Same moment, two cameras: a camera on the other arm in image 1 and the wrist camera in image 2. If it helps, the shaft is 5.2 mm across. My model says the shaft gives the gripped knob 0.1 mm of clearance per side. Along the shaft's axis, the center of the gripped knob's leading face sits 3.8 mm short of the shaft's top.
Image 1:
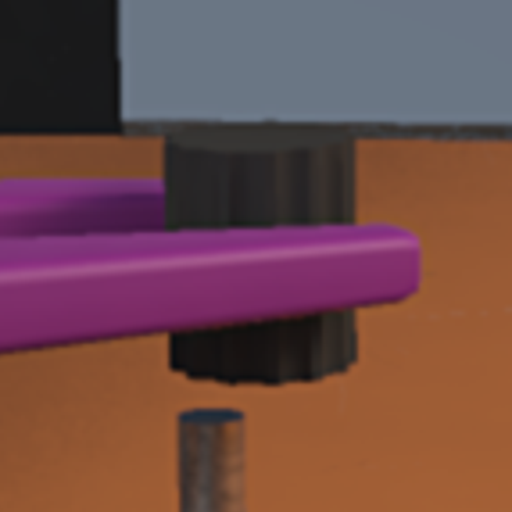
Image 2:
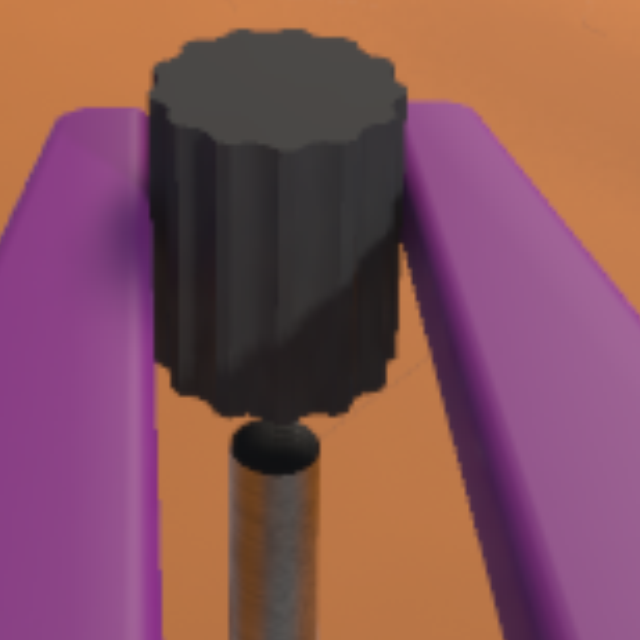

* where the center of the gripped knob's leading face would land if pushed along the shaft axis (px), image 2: (272, 400)
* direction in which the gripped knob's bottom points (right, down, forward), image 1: [0.02, 0.95, 0.31]
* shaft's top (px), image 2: (275, 445)
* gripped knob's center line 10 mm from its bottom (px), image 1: (260, 232)
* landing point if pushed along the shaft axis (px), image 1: (263, 412)
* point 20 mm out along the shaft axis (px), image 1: (205, 151)
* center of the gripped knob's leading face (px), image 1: (262, 363)
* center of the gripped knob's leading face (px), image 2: (273, 346)
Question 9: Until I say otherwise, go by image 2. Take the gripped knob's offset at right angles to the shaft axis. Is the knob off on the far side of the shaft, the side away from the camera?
Yes
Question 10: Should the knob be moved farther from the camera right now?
No
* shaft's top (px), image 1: (210, 415)
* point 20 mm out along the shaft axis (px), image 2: (277, 135)
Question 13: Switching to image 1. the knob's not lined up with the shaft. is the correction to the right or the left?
to the left
